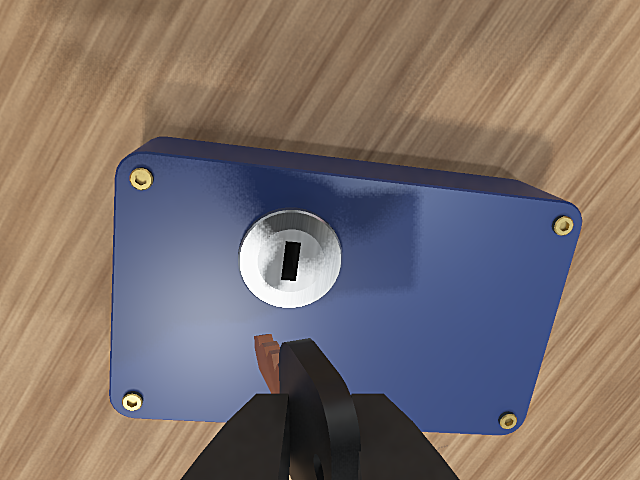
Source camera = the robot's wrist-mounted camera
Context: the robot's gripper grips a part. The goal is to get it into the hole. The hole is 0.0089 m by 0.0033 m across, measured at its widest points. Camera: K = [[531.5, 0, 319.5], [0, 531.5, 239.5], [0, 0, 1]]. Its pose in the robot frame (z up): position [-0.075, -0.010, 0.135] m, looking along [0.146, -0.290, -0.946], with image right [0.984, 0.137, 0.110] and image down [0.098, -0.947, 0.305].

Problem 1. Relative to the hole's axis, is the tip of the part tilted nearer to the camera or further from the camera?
further
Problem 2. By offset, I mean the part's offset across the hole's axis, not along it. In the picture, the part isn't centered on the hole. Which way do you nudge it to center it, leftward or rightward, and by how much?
Rightward, 7 mm
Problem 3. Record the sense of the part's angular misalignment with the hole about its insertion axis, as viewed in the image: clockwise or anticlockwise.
anticlockwise
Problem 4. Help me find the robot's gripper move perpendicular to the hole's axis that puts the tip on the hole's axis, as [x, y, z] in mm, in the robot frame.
[5.2, 11.8, 0.0]
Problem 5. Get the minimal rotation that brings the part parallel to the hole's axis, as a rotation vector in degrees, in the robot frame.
[5, -13, 0]
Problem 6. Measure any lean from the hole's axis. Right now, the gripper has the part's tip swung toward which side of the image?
Left
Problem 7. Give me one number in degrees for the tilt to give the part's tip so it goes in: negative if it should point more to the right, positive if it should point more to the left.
-13°
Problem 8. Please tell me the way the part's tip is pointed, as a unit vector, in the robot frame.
[-0.22, -0.09, -0.97]
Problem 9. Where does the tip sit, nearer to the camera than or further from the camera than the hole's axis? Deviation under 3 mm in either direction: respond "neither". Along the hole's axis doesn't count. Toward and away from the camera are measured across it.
further
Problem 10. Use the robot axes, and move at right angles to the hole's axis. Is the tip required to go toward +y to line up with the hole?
yes
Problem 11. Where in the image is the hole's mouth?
(290, 261)
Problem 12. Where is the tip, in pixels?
(261, 340)
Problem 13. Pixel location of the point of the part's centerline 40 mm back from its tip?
(334, 470)
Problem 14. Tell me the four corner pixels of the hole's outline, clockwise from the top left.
(285, 241), (301, 242), (296, 281), (280, 279)
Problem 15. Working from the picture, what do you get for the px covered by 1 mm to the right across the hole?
4.6
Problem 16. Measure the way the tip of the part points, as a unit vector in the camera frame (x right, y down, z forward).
[-0.33, -0.24, 0.91]
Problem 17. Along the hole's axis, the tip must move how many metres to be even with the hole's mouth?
0.014 m
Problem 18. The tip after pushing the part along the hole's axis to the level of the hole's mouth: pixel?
(260, 309)
